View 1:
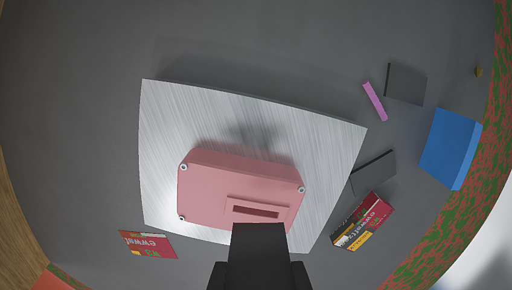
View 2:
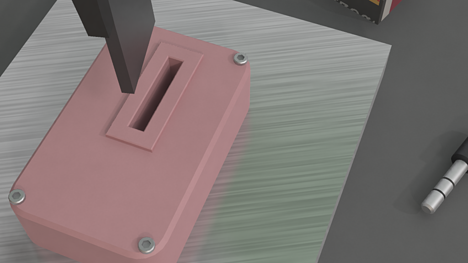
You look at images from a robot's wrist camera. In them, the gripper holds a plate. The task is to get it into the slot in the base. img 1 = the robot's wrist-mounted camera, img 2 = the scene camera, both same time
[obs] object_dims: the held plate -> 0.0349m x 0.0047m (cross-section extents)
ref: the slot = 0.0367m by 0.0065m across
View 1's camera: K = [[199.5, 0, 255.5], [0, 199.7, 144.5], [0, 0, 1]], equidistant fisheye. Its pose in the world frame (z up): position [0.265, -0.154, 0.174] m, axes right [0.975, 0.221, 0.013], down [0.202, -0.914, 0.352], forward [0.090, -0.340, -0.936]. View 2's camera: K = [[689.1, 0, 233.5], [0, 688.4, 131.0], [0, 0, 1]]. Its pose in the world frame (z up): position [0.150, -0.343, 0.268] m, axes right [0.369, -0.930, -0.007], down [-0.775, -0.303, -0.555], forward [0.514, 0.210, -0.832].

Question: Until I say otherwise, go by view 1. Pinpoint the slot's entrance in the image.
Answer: (256, 212)

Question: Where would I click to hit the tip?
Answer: (258, 225)

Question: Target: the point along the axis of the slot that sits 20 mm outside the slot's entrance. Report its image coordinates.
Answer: (256, 230)

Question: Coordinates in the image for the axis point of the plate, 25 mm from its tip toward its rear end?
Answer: (258, 251)

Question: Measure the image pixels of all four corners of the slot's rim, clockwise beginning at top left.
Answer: (233, 205), (279, 212), (277, 218), (232, 211)

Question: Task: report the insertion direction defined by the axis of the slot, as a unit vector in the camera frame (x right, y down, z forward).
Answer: [-0.01, -0.35, 0.94]

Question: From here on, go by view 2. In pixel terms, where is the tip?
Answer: (139, 56)

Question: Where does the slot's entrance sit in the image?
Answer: (156, 92)

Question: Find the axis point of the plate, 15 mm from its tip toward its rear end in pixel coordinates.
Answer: (132, 28)

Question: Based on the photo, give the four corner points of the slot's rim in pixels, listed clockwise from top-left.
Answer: (168, 56), (182, 60), (143, 130), (128, 125)

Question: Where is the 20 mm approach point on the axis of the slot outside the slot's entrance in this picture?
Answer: (150, 59)

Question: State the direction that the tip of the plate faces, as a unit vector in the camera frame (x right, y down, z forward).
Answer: [0.05, 0.55, 0.84]

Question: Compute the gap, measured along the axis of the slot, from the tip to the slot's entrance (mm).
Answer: 20

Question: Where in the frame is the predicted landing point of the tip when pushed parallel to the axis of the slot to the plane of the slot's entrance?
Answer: (145, 88)

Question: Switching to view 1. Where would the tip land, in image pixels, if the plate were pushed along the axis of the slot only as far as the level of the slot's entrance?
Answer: (257, 207)

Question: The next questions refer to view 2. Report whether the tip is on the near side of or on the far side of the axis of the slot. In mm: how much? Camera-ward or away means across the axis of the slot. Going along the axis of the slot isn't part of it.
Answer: 3 mm to the far side

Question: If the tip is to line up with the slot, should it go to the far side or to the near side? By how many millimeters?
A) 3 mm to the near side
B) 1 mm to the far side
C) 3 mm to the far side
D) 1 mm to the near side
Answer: A

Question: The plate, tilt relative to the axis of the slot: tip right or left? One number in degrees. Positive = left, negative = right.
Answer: -2

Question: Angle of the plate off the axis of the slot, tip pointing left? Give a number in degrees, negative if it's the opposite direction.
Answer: -2

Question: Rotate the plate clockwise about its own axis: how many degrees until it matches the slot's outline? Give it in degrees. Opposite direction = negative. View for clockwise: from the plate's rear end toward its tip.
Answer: 13

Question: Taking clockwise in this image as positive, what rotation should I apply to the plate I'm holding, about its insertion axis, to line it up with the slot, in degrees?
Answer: +13°

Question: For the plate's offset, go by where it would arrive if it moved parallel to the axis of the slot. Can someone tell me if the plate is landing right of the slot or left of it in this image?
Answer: It's landing left of it.

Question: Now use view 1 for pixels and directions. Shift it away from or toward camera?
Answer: Away
